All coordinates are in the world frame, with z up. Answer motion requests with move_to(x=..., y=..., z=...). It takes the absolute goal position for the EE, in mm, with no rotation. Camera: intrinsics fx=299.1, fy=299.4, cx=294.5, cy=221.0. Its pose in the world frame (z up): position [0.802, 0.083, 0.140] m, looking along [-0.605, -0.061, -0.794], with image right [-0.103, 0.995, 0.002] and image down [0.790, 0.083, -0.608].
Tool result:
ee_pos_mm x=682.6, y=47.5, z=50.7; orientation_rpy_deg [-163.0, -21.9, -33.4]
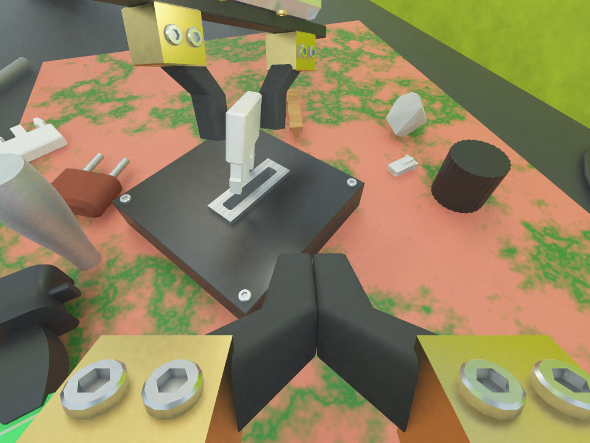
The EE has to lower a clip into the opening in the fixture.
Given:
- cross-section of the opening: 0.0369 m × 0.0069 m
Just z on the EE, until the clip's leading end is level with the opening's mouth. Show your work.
Now at x=682.6, y=47.5, z=50.7
Move by x=0.0, y=0.0, z=-5.3
x: 682.6 + 0.0 = 682.6
y: 47.5 + 0.0 = 47.5
z: 50.7 - 5.3 = 45.4
Final answer: move_to(x=682.6, y=47.5, z=45.4)
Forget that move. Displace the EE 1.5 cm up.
move_to(x=682.6, y=47.5, z=65.7)
